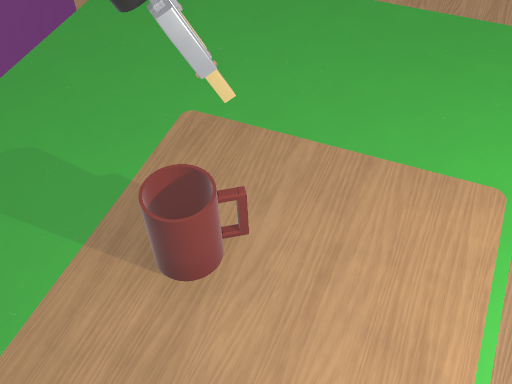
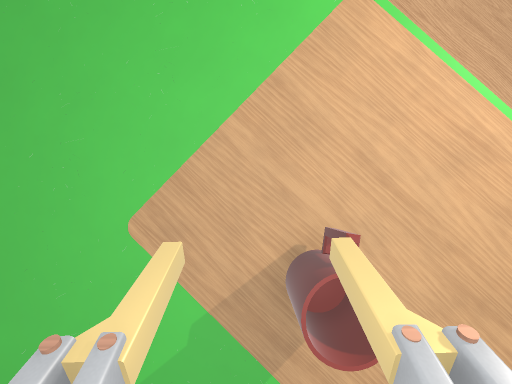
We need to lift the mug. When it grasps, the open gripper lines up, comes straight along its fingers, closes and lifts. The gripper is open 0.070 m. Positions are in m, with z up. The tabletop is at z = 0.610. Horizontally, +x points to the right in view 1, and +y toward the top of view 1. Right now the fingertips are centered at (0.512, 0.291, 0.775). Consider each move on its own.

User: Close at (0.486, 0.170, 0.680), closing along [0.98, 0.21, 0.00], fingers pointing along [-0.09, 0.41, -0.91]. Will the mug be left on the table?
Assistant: Yes.

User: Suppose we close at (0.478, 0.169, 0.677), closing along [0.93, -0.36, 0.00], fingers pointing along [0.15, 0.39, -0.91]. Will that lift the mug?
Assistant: No

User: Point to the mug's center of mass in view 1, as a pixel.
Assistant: (190, 226)

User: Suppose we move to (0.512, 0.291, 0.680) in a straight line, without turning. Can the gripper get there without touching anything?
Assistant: Yes.
